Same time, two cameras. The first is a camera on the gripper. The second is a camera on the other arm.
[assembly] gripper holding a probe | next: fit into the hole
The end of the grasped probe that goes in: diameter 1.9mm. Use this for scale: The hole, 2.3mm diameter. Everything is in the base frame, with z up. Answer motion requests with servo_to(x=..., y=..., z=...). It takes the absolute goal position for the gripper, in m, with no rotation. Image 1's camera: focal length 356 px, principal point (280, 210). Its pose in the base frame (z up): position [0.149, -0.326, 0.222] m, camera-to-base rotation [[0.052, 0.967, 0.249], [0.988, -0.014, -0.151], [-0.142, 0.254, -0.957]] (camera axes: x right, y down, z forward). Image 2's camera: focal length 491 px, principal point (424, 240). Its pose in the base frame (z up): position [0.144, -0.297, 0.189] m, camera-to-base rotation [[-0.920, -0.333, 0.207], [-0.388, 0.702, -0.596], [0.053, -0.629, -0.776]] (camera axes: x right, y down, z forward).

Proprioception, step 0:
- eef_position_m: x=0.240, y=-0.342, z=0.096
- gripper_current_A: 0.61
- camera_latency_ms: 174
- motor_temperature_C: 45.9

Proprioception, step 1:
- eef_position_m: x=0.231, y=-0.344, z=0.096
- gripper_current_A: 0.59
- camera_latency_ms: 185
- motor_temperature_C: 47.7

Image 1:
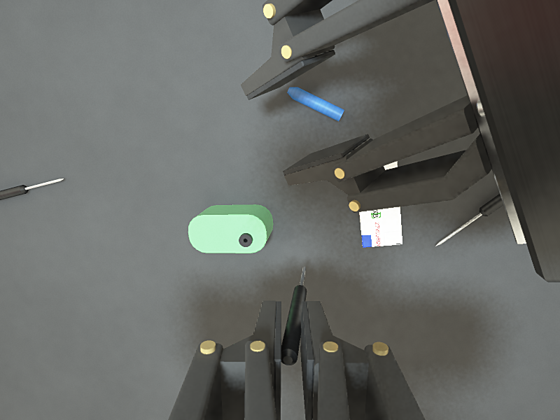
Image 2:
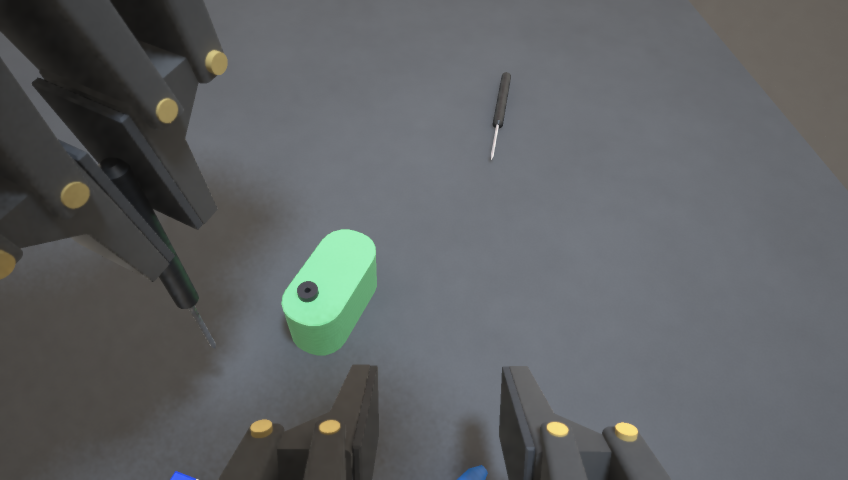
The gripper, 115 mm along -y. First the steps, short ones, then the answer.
Now at x=0.231, y=-0.344, z=0.096
Move by x=0.000, y=-0.115, z=0.000
x: 0.231 + 0.000 = 0.231
y: -0.344 - 0.115 = -0.459
z: 0.096 + 0.000 = 0.096
So: servo_to(x=0.231, y=-0.459, z=0.096)

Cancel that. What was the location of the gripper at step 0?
x=0.240, y=-0.342, z=0.096

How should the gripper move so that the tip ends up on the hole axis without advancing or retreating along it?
servo_to(x=0.215, y=-0.379, z=0.096)
